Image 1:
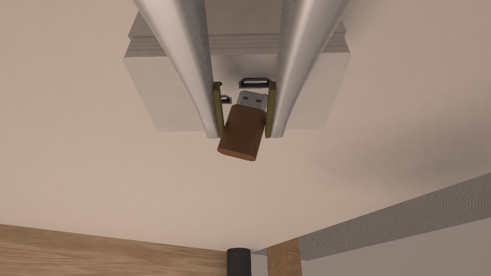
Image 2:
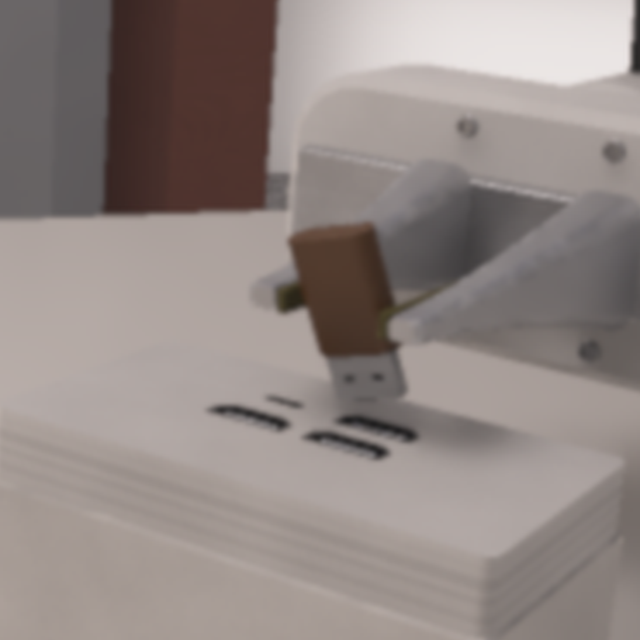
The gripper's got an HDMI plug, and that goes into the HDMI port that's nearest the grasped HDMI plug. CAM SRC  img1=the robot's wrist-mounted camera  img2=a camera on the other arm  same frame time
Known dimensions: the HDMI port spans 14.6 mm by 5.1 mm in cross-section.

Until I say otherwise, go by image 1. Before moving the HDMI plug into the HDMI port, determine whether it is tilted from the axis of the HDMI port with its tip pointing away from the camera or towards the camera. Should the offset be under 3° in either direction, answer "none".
Towards

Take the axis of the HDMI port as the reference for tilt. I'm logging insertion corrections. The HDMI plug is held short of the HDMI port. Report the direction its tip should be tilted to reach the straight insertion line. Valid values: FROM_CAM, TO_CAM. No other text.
FROM_CAM

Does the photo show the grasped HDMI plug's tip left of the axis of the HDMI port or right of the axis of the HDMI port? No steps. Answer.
Left

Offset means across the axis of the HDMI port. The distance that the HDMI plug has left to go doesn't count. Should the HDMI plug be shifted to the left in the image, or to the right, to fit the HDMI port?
It should be shifted to the right.
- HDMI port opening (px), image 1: (255, 83)
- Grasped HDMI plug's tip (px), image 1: (254, 94)
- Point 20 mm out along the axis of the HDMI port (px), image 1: (256, 114)
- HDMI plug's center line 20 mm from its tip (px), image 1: (243, 131)
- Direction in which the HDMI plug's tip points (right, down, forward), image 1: [0.26, -0.88, 0.39]
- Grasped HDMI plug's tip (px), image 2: (375, 394)
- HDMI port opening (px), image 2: (378, 427)
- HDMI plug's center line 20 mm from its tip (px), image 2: (347, 292)
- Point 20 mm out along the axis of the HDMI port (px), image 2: (388, 323)
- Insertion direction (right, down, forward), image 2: [-0.07, 0.96, 0.28]
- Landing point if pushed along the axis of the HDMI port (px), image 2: (372, 428)
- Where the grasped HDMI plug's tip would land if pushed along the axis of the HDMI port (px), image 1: (254, 84)

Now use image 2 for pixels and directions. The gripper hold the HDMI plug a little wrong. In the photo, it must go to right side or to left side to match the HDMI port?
Right side

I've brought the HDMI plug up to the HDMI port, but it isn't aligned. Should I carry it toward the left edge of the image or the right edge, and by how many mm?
The right edge, 1.2 mm

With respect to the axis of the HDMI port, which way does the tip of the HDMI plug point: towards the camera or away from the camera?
Away

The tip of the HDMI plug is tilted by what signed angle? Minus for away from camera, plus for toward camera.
-2.4°
